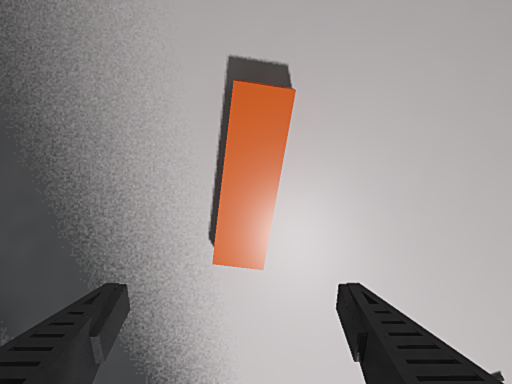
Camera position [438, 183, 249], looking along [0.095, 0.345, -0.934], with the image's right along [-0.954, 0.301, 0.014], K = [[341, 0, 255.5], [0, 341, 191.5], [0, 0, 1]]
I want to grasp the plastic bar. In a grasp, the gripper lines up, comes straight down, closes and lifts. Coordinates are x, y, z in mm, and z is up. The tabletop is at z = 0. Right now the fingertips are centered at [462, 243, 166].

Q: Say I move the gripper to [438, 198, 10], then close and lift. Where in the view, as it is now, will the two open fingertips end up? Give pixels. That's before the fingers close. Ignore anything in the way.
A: [212, 84] and [303, 85]

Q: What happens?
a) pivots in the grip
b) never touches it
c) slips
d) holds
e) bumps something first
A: d

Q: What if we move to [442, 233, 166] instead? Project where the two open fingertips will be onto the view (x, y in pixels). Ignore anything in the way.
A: [180, 250] and [398, 250]

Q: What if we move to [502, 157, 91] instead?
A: [15, 46] and [160, 47]

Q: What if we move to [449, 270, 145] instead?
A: [212, 306] and [373, 305]
